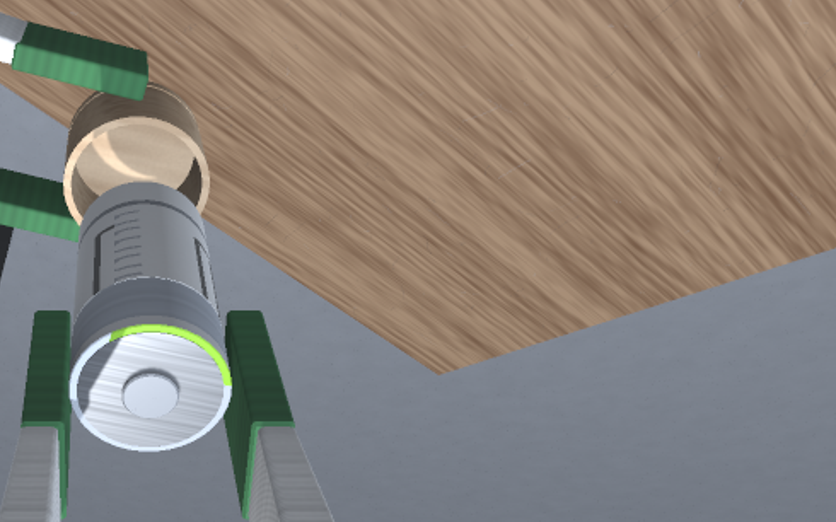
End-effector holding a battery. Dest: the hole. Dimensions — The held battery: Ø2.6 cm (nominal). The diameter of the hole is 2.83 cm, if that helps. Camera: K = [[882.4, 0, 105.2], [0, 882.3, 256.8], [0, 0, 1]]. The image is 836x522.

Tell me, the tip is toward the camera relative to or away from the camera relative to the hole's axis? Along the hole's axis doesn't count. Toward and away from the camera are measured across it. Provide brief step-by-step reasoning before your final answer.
Tip at (141, 236), hole at (136, 185)
Gap along the axis ≈ 12.1 mm
Pushed straight in, it lands at (139, 210)
Its miss has a component of 24.6 px away from the camera
Scale that way ≈ 4.13 px/mm
Offset = 24.6 / 4.13 = 6.0 mm
=> away

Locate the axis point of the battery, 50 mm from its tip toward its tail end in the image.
(150, 392)

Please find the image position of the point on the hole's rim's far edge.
(140, 242)

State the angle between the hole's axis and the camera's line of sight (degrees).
25 degrees

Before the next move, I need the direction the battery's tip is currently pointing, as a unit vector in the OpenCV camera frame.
[0.01, -0.51, 0.86]

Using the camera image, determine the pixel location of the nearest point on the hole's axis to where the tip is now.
(138, 211)
